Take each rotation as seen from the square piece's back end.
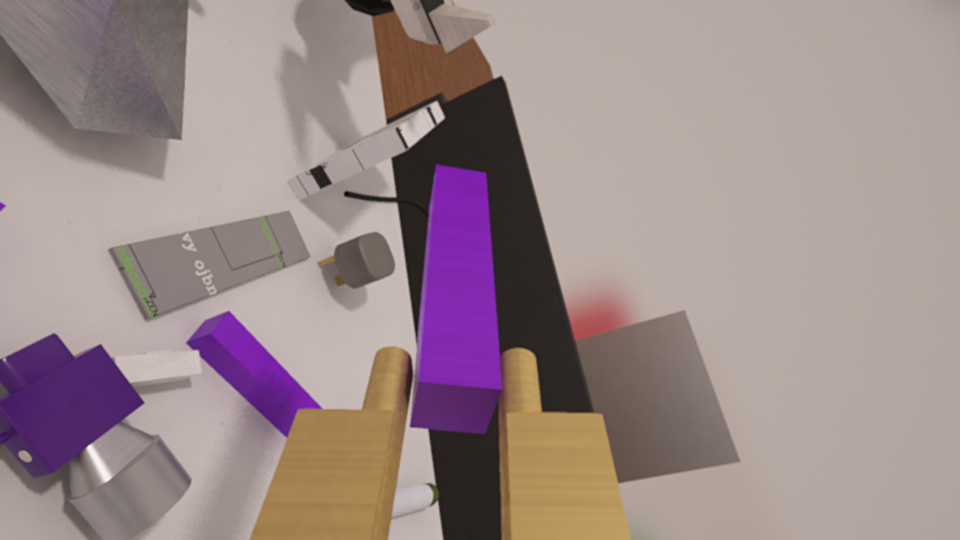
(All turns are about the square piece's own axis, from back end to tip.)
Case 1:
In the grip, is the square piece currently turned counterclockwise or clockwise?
clockwise
